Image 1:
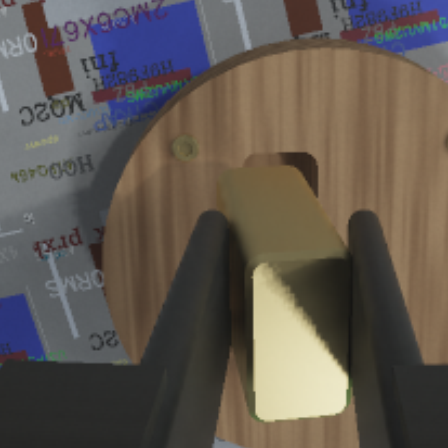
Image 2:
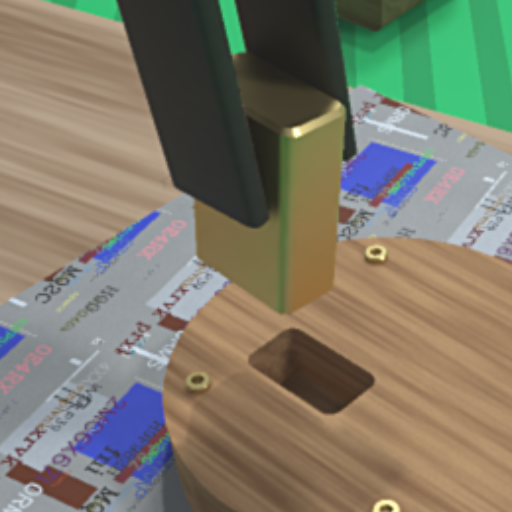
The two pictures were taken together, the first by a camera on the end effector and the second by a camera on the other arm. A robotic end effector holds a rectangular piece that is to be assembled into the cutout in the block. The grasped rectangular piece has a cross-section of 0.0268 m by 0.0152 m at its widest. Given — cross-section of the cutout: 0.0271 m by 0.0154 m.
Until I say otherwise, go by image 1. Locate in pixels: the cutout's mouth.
(280, 216)
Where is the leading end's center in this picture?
(259, 237)
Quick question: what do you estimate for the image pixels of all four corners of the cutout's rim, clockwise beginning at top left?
(242, 153), (317, 151), (317, 276), (244, 278)
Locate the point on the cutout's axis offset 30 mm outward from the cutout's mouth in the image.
(290, 267)
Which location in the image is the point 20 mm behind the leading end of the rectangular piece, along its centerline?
(278, 285)
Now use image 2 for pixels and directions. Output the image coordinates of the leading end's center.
(264, 273)
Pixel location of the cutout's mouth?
(310, 369)
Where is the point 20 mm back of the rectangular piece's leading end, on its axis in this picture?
(265, 184)
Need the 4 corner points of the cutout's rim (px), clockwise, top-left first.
(242, 360), (292, 324), (380, 379), (331, 419)
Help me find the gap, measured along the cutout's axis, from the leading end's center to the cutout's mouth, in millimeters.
27
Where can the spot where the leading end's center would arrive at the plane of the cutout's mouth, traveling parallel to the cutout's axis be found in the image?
(278, 372)
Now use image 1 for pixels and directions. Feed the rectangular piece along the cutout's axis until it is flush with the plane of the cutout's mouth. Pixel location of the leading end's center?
(255, 194)
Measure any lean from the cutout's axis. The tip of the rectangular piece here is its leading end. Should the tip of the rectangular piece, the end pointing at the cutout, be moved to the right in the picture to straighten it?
Yes
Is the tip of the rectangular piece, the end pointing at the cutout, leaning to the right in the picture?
No
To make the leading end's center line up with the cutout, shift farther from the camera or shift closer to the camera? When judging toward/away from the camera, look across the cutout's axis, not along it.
farther
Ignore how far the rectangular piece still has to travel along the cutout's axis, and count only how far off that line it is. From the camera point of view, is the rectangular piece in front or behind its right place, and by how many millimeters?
In front, 5 mm
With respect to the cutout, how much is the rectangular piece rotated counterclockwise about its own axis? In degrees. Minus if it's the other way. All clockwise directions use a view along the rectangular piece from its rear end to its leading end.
0
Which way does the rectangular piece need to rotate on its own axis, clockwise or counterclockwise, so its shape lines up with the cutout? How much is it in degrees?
0 deg
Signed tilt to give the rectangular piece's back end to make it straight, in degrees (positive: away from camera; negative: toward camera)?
-4°
